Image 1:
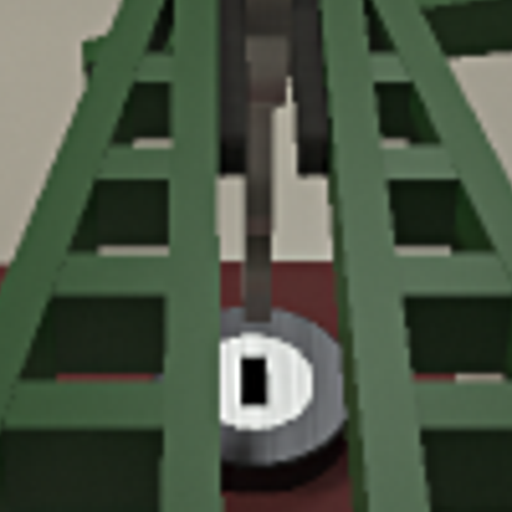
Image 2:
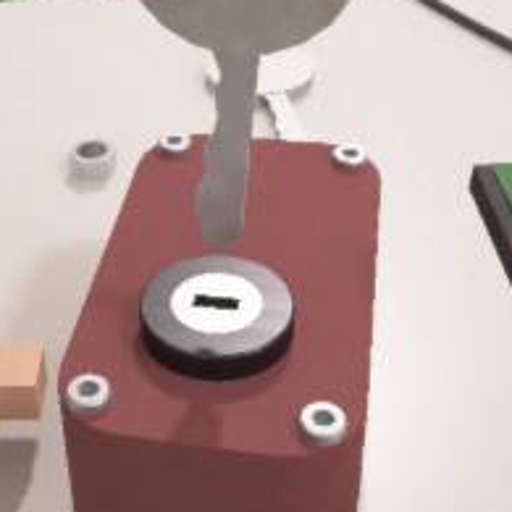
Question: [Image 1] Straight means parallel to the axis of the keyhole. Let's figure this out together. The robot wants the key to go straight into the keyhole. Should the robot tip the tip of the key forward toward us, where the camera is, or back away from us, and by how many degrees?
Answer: Back away from us, 4 degrees.
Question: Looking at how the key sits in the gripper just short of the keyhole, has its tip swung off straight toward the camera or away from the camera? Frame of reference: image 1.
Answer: Its tip has swung 4° toward the camera.
